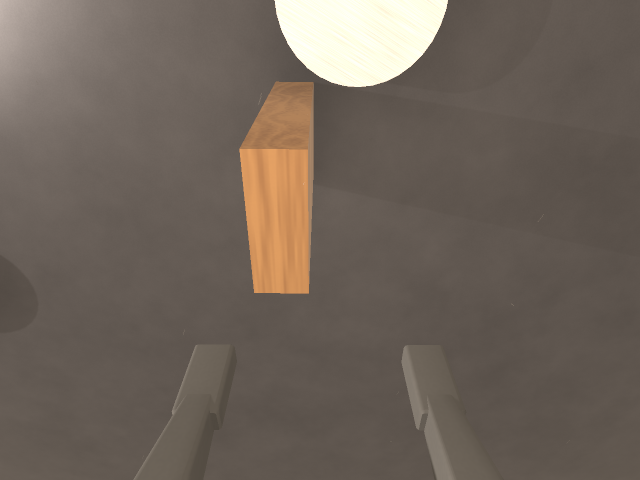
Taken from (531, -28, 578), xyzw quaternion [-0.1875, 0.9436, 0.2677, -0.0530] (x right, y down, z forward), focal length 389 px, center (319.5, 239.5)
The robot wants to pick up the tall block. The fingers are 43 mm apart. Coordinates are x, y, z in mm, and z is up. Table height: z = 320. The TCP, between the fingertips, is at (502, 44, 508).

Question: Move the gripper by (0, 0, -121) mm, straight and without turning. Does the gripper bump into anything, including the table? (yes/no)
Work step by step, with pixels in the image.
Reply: Path of the gripper's tip: (319, 353) to (319, 174)
Height above the table: 188 mm to 66 mm
After 60 mm, a finger hits the tall block at (259, 234).
Answer: yes

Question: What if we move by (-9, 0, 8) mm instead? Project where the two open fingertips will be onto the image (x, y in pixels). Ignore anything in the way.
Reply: (267, 387) and (442, 388)

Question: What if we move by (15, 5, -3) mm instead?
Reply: (177, 341) and (339, 341)

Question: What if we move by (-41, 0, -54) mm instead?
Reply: (360, 275) and (468, 275)
